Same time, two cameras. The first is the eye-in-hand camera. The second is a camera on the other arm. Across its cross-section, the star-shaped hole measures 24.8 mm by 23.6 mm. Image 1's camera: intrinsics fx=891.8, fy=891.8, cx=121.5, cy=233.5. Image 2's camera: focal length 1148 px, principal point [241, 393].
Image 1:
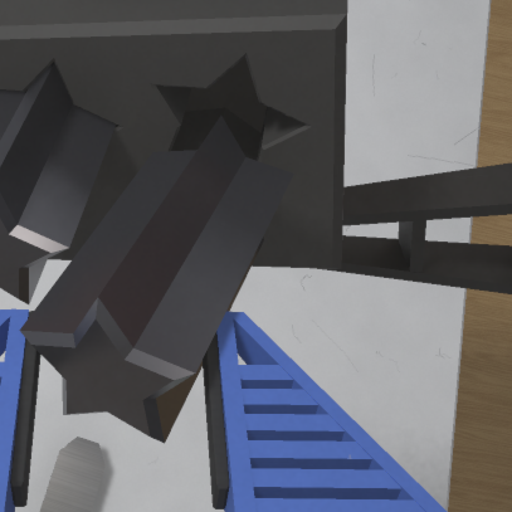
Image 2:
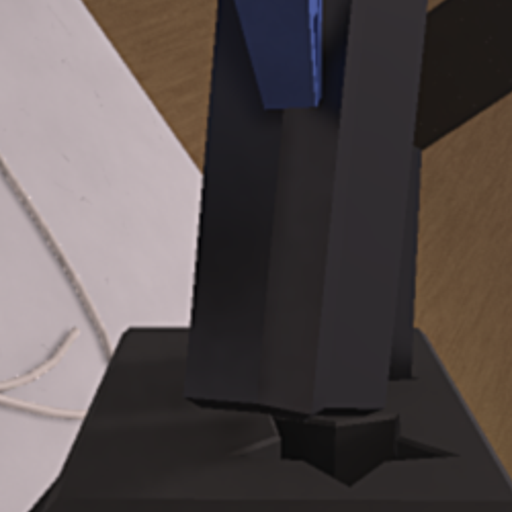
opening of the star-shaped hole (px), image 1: [224, 126]
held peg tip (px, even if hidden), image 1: [224, 179]
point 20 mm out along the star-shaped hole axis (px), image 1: [207, 202]
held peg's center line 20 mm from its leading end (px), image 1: [182, 248]
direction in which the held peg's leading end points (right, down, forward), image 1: [0.39, -0.56, 0.73]
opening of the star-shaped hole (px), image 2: [340, 442]
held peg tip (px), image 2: [275, 408]
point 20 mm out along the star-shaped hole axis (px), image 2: [344, 272]
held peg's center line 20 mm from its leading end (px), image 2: [292, 233]
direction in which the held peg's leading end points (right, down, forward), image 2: [-0.09, 0.99, 0.11]
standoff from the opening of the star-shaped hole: 0.004 m
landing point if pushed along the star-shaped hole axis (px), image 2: [275, 442]
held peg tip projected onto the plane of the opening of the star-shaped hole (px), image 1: [226, 164]
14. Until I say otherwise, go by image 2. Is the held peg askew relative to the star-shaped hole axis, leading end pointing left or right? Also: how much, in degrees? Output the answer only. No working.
4° left
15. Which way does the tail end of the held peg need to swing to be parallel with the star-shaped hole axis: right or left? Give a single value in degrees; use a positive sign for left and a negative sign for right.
+4
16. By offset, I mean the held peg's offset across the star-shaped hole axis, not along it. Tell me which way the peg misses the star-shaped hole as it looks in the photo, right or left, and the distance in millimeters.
Left, 7 millimeters
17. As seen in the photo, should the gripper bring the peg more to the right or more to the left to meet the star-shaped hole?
It should bring it more to the right.
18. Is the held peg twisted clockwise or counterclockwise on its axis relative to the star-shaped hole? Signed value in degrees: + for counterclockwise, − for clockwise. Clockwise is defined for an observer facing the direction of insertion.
+15
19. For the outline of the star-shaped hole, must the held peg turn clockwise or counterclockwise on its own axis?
clockwise
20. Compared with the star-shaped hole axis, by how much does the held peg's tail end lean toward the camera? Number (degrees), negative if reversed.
-11
